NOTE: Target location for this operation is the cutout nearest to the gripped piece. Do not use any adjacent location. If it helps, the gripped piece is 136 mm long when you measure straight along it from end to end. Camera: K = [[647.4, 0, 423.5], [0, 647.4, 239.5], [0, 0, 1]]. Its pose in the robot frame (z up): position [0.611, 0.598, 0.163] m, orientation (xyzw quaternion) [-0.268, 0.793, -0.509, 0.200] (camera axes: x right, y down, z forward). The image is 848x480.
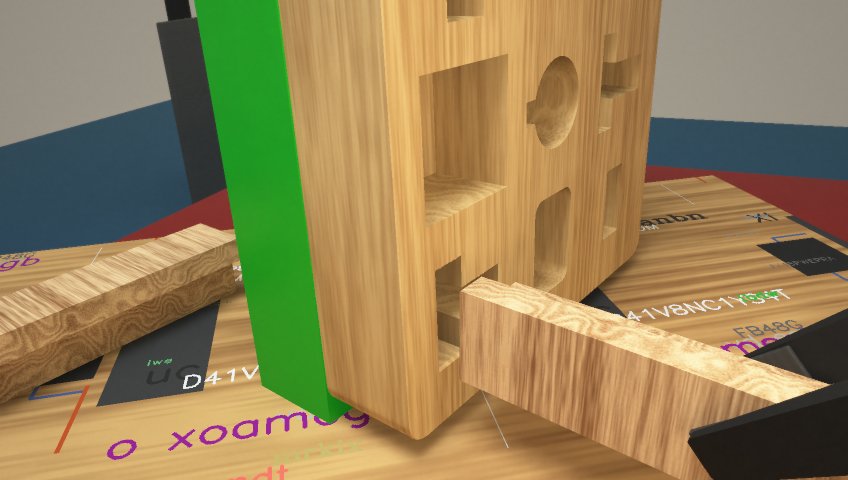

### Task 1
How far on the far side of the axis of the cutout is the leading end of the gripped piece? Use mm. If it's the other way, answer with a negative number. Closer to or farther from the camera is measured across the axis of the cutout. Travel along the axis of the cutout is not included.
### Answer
2.1
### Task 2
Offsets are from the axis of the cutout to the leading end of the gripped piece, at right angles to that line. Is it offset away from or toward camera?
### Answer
Away
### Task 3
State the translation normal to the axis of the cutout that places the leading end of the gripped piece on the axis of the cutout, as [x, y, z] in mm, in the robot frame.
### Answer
[0.0, 0.1, 3.6]
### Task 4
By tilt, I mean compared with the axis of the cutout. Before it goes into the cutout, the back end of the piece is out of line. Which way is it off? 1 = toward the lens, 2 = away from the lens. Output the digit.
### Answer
2
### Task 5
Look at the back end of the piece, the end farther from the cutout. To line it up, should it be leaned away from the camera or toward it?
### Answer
Toward it
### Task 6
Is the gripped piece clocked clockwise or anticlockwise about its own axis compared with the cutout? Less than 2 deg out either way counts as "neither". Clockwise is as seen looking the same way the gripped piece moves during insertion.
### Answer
neither
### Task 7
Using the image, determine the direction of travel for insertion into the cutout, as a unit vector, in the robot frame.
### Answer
[1.00, 0.00, 0.00]
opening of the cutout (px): [471, 299]
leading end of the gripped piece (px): [486, 313]
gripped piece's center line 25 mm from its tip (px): [549, 337]
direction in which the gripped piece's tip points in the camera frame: [-0.79, -0.25, 0.57]
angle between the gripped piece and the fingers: 43 deg
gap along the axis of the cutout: 6.3 mm
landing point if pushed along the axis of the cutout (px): [471, 308]
